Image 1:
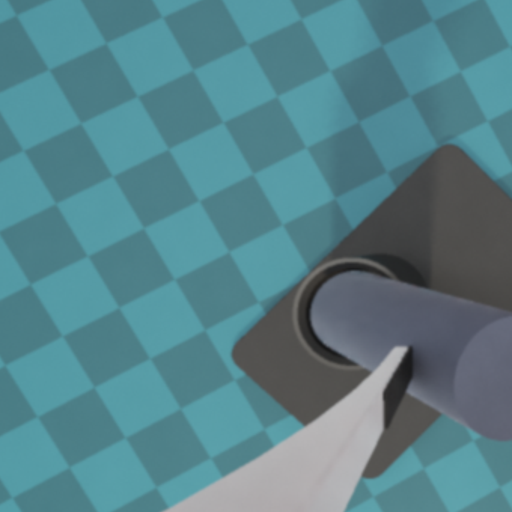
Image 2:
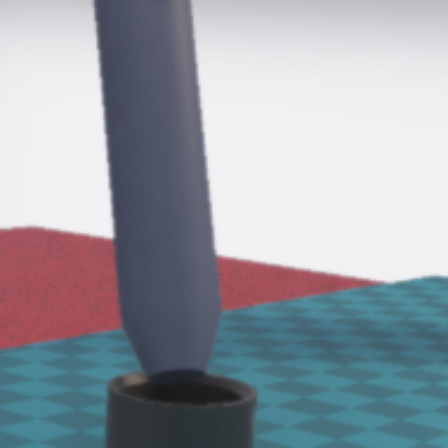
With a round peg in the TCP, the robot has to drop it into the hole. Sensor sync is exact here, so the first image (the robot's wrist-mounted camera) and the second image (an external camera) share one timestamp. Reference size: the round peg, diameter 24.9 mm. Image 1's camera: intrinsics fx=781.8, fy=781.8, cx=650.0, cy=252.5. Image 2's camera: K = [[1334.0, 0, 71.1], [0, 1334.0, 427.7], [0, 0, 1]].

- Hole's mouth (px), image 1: (352,313)
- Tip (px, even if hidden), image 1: (340,306)
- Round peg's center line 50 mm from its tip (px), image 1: (393,328)
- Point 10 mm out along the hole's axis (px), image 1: (345,317)
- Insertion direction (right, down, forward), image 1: [-0.15, -0.03, 0.99]
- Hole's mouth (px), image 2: (182,387)
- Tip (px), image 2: (176,376)
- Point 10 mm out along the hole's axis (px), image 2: (184,347)
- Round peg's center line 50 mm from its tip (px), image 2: (158,181)
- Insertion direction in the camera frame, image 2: [-0.04, 0.96, 0.27]
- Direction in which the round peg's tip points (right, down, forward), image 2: [0.07, 0.97, -0.21]
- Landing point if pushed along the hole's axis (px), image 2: (175,390)
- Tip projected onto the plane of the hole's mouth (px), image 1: (342,305)

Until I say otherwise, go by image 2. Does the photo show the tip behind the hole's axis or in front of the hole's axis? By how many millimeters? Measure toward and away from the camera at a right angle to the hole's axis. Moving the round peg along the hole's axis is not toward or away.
In front, 3.9 mm

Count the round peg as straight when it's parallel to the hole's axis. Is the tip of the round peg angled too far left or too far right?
Too far right

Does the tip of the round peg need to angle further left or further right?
Further left

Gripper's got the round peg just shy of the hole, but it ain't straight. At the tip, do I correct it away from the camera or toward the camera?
Away

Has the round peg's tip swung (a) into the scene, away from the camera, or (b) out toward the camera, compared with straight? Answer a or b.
b

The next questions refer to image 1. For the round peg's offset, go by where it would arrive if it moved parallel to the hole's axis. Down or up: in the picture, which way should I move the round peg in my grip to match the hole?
down

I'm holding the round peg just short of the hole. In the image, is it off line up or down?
up
